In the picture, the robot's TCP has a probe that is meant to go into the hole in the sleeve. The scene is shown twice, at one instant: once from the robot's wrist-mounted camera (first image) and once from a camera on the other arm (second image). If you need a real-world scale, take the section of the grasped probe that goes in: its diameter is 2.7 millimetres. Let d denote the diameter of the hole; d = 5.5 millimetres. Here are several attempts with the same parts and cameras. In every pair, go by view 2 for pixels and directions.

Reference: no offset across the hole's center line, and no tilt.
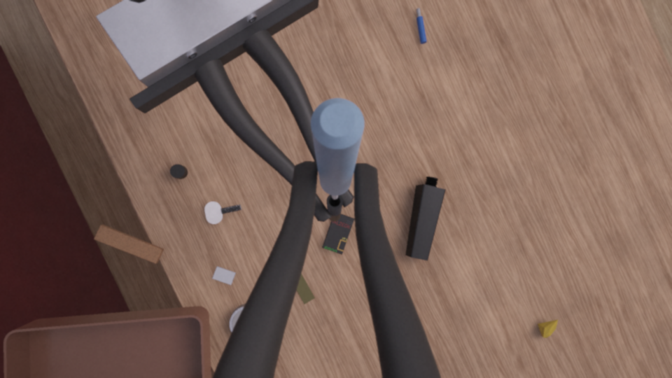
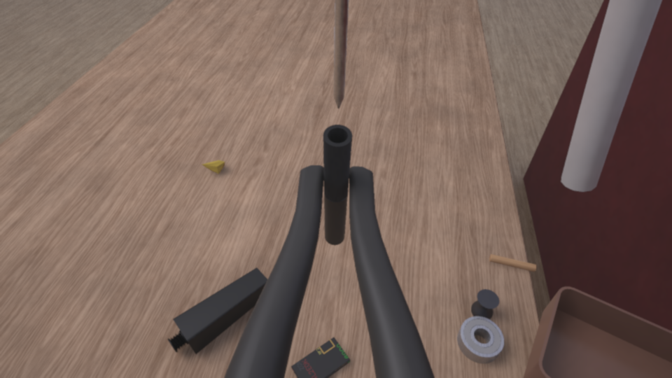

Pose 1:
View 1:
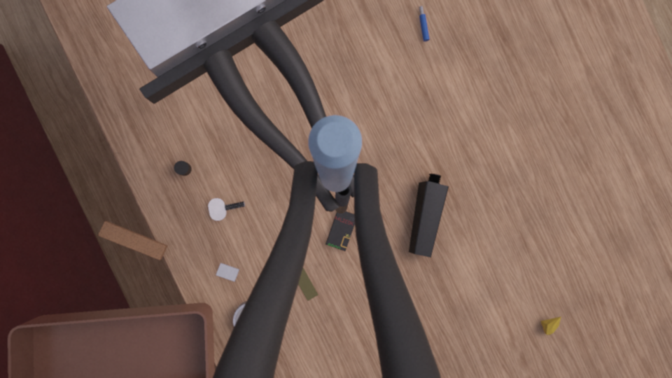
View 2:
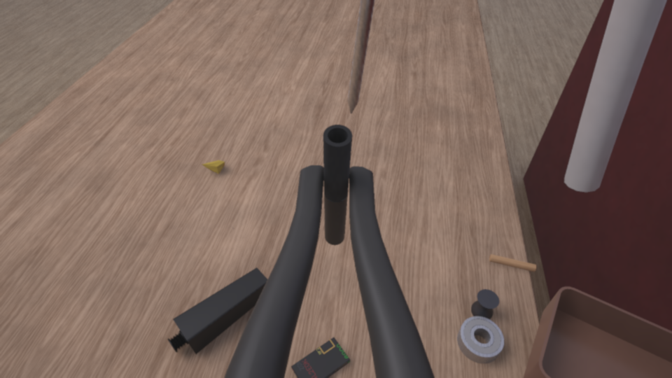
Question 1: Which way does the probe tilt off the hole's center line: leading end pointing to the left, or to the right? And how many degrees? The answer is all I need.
left, 4°
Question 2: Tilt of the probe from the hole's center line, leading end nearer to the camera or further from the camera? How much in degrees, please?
nearer, 4°
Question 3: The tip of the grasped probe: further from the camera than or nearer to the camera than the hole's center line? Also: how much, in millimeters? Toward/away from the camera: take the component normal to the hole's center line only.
nearer, 1.6 mm
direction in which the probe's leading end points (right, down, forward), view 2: [-0.08, 0.61, 0.79]

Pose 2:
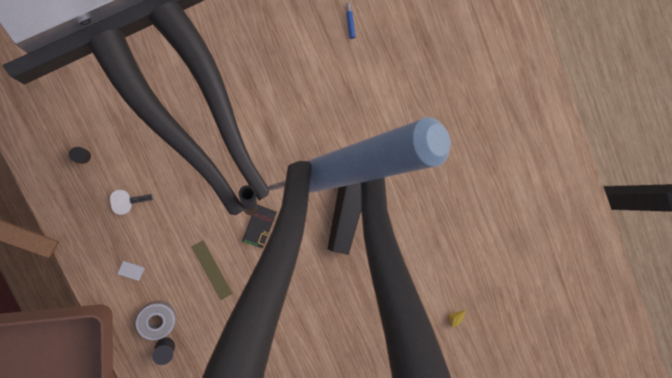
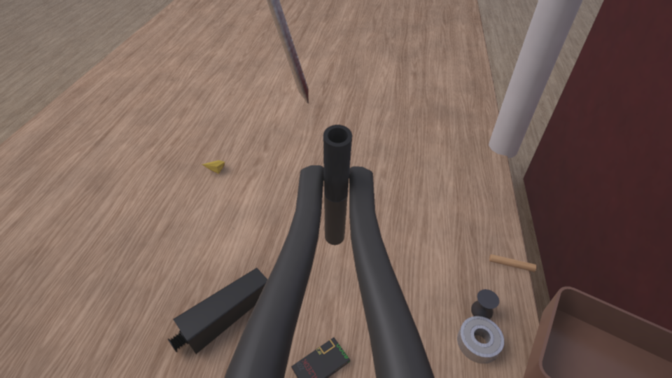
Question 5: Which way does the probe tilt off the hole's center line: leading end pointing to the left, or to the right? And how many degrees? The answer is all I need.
right, 15°
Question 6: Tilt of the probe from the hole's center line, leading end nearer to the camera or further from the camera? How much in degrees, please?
nearer, 14°
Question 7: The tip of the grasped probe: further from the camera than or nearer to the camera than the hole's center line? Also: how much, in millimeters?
further, 4.3 mm
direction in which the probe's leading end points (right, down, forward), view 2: [0.24, 0.71, 0.66]
